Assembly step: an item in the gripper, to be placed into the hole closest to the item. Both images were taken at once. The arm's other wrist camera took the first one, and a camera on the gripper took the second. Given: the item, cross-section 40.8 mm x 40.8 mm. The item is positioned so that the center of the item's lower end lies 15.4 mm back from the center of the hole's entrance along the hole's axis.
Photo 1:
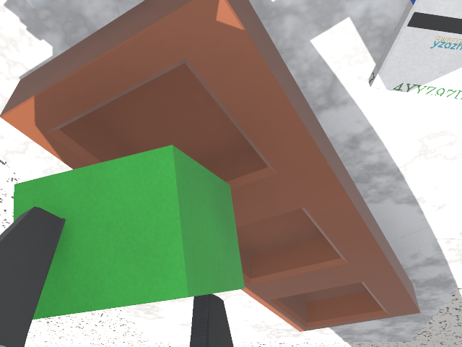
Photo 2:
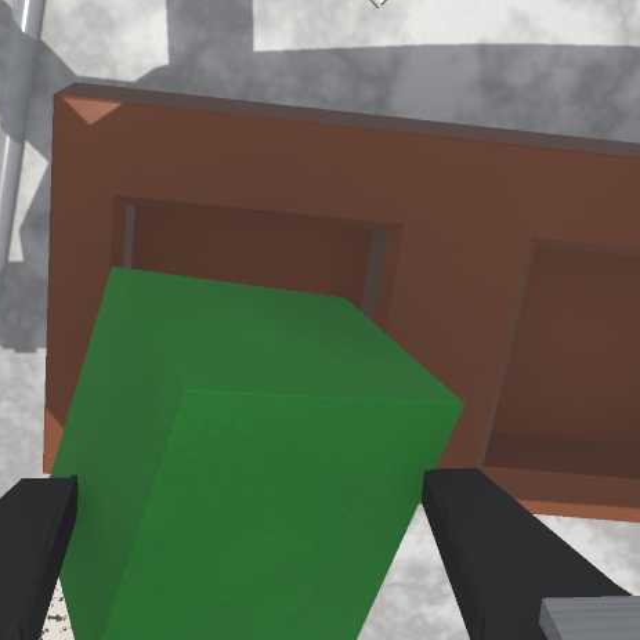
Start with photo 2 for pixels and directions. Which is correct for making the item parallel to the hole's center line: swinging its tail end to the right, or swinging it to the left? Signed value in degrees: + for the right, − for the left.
-24
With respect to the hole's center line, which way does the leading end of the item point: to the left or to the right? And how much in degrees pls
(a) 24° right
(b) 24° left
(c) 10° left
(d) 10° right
b
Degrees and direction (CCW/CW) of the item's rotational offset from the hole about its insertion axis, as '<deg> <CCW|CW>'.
12 CW
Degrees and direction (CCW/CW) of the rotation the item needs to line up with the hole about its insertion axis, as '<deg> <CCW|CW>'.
12 CCW
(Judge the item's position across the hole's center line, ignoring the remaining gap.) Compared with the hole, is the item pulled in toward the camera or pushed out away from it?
Pushed out
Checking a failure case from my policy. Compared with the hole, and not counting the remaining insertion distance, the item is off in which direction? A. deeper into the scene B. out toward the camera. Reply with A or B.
A
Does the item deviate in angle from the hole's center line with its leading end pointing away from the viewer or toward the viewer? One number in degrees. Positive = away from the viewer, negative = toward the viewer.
-5
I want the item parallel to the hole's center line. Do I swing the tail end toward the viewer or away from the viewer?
toward
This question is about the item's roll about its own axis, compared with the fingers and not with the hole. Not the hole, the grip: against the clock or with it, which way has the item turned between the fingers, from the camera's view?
with
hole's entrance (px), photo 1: (167, 153)
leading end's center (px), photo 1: (136, 184)
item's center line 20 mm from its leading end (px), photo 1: (141, 259)
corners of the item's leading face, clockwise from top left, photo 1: (14, 184), (172, 144), (229, 184), (113, 209)
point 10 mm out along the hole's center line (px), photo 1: (163, 179)
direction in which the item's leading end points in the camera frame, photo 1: [-0.14, -0.95, 0.28]
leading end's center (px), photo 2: (199, 397)
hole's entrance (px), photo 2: (245, 341)
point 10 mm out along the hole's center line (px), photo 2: (245, 369)
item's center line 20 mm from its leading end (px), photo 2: (250, 480)
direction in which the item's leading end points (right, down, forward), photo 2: [-0.41, -0.38, 0.83]
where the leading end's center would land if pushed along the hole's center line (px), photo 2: (203, 352)
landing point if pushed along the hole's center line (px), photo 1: (145, 142)
